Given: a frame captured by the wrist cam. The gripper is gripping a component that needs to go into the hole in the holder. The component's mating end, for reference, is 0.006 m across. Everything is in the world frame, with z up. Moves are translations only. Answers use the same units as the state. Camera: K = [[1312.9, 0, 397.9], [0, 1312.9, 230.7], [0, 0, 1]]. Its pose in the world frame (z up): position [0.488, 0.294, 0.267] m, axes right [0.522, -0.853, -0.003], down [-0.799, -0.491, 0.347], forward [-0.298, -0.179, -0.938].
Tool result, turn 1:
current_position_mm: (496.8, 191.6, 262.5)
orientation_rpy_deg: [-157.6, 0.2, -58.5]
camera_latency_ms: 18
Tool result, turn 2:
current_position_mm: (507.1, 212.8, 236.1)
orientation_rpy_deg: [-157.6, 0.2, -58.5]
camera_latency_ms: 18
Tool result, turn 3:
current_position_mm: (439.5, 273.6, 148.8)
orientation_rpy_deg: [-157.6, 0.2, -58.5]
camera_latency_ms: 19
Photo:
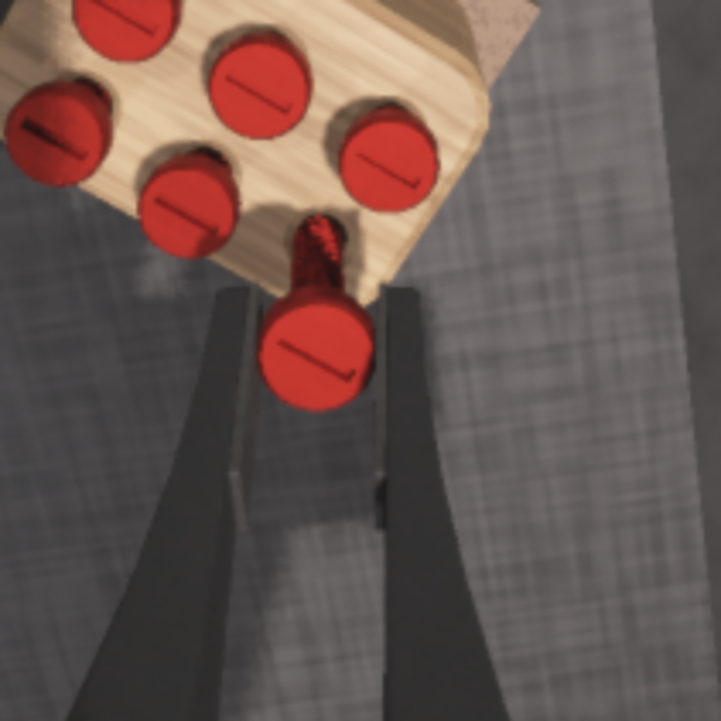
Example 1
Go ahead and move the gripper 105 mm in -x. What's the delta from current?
(-105.0, 0.0, 0.0)
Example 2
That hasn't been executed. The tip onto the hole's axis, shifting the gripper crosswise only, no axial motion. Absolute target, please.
(437.6, 272.4, 148.8)
